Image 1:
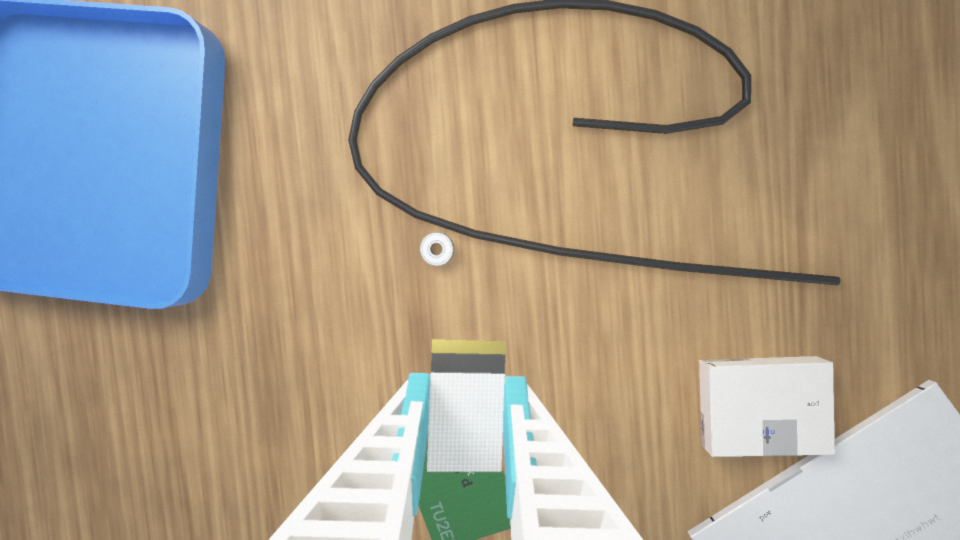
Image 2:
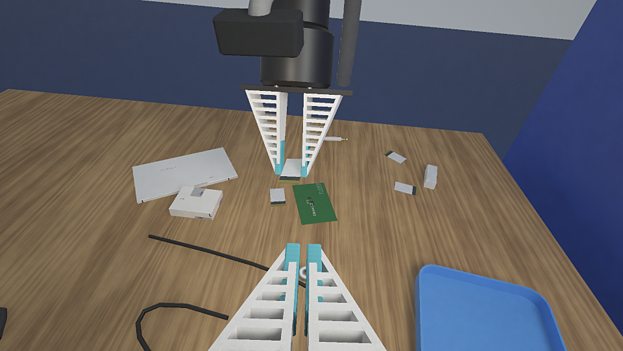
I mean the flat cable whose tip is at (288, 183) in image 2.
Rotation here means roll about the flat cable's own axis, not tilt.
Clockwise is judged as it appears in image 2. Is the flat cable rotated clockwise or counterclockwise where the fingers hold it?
counterclockwise
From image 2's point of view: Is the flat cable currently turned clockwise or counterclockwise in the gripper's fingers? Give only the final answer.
counterclockwise
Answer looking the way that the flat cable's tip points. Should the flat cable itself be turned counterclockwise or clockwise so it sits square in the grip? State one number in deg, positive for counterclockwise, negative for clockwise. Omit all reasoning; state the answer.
4.8
